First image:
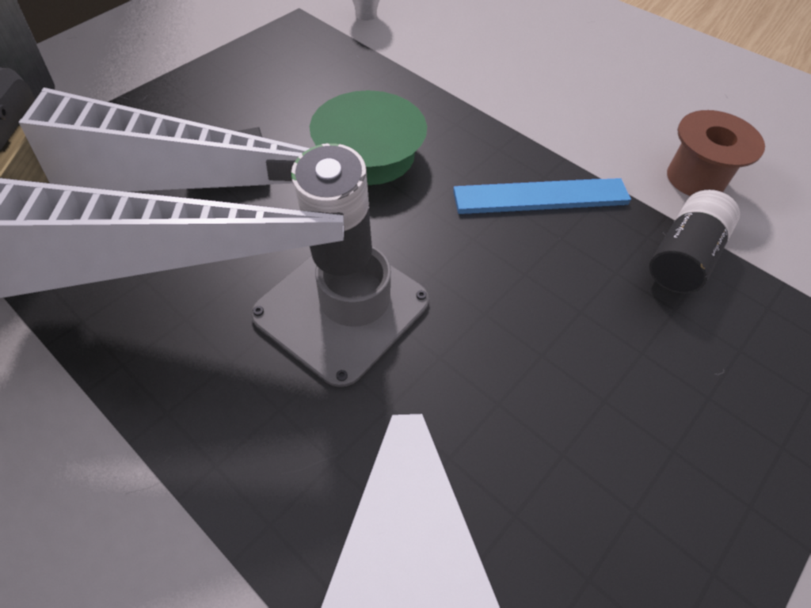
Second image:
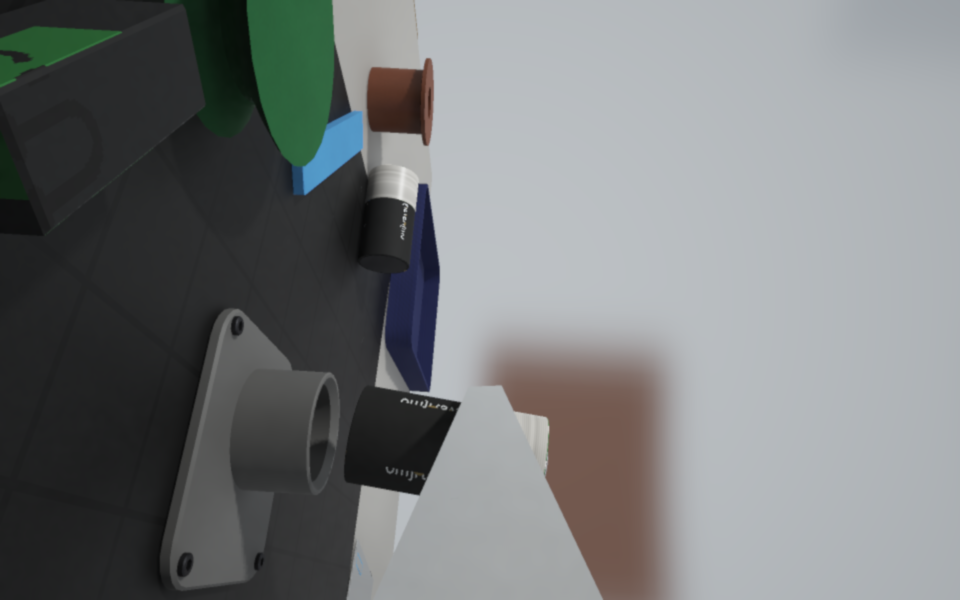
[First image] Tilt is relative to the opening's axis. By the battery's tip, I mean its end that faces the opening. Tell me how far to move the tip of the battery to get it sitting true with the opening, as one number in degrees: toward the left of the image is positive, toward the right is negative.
3°

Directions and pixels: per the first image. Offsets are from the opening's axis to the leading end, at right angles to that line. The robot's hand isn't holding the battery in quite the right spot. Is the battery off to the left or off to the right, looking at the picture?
It's off to the left.

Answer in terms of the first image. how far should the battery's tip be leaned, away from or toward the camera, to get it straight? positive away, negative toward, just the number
-6°

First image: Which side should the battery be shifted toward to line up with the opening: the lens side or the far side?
the lens side

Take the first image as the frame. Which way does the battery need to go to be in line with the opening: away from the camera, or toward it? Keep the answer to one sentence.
It needs to go toward the camera.

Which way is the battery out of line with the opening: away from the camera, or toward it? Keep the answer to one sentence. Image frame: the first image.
It is out of line away from the camera.
